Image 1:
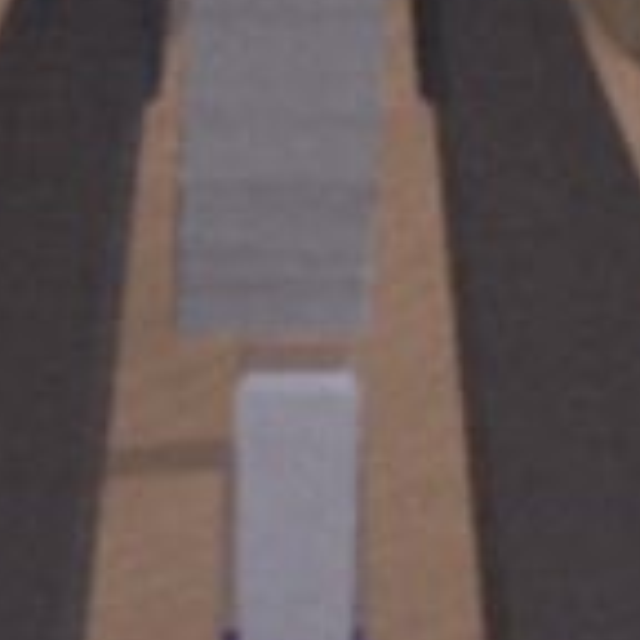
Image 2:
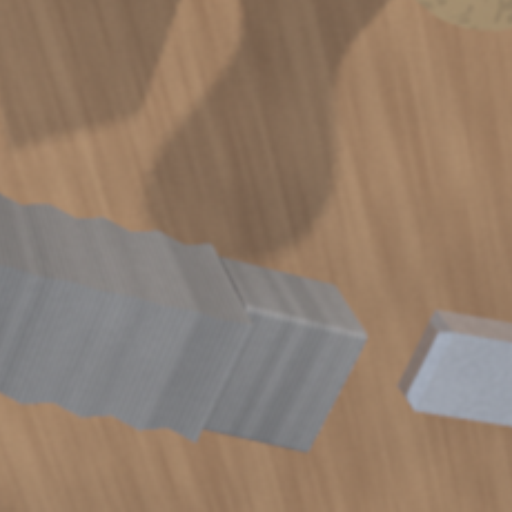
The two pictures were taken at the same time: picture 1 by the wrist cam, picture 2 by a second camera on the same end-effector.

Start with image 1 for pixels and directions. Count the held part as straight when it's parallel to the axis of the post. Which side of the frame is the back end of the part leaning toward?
Right

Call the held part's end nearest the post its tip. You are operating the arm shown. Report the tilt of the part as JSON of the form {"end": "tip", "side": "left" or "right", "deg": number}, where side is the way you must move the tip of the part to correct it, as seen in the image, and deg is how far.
{"end": "tip", "side": "right", "deg": 2}

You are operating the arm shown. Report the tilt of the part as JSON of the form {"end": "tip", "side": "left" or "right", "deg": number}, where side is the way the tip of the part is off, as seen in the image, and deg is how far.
{"end": "tip", "side": "left", "deg": 2}

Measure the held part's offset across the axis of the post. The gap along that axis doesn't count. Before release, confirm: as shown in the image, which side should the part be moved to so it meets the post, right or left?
Right

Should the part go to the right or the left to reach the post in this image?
The right

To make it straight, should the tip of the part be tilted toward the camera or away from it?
The tip should be tilted 4° away from the camera.

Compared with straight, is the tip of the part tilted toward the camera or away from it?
The tip is tilted 4° toward the camera.

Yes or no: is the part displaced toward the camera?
Yes
